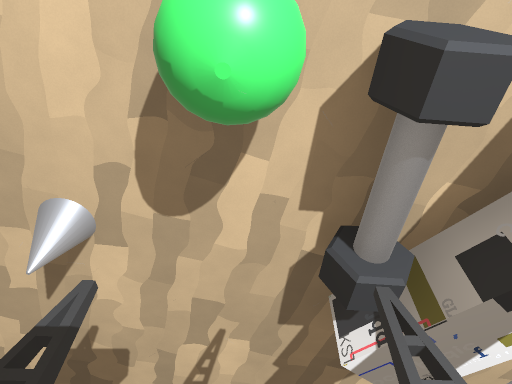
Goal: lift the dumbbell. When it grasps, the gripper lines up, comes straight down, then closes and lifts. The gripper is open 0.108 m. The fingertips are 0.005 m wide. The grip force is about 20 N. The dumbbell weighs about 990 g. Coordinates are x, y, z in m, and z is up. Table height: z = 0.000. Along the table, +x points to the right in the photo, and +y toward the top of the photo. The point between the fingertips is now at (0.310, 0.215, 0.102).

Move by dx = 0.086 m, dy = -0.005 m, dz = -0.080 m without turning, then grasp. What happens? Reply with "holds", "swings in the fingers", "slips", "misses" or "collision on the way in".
holds

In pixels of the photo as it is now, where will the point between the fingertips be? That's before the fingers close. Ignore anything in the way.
(392, 183)

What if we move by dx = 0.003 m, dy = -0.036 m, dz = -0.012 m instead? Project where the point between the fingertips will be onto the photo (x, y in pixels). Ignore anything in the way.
(245, 314)

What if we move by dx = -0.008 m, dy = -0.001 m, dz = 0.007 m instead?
(211, 303)
